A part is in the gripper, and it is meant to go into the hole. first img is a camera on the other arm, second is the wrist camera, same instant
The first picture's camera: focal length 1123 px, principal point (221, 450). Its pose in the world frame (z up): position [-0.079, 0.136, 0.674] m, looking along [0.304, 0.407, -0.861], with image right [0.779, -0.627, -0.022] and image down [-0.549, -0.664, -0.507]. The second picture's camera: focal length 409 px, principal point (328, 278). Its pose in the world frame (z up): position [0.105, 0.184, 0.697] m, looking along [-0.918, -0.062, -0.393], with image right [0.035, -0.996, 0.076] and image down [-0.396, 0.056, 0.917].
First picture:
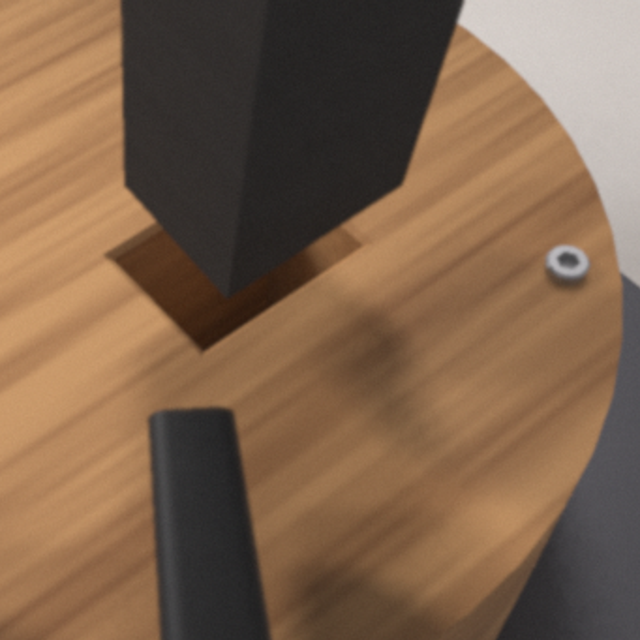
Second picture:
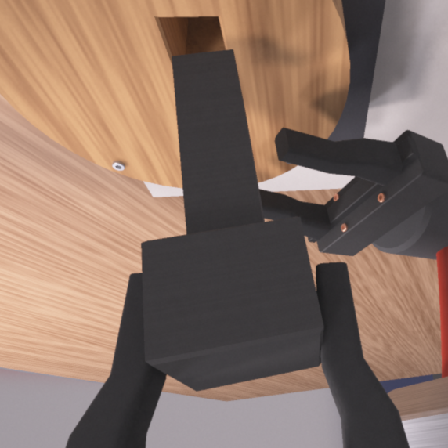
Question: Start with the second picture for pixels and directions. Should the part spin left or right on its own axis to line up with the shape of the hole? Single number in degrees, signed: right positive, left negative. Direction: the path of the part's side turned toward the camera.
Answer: 0
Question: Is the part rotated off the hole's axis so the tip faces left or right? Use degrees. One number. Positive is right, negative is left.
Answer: -7
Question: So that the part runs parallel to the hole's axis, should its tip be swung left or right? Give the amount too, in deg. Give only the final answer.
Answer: Right, 7°
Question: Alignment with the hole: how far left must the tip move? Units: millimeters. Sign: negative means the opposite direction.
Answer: +5.6
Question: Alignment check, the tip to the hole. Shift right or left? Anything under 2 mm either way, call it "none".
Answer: Left
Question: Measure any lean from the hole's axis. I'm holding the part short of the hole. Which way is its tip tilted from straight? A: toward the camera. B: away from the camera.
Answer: B
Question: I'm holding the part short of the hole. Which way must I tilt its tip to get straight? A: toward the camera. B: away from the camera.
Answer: A
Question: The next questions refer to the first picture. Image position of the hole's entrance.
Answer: (238, 248)
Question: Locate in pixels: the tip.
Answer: (264, 185)
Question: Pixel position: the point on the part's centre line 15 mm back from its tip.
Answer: (277, 105)
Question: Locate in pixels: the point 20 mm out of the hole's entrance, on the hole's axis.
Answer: (236, 147)
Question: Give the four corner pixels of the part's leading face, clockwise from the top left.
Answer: (123, 185), (298, 83), (402, 185), (227, 299)
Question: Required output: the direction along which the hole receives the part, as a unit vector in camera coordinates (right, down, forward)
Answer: [0.02, 0.51, 0.86]
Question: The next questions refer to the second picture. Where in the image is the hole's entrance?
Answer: (198, 55)
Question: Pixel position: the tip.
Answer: (212, 87)
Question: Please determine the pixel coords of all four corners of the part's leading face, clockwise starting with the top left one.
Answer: (171, 56), (233, 49), (246, 114), (194, 121)
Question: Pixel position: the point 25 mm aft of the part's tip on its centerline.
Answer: (219, 137)
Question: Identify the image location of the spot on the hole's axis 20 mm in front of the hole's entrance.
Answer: (196, 92)
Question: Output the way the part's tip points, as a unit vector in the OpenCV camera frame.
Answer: [-0.21, -0.90, 0.39]
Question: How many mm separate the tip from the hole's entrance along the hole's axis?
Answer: 17.7 mm
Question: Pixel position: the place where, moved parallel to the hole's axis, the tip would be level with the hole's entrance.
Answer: (213, 55)
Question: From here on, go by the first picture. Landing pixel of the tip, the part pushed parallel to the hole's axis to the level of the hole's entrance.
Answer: (263, 272)
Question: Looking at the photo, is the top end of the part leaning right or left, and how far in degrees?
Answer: Right, 5°
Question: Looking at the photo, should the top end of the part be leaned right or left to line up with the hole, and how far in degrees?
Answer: Left, 5°
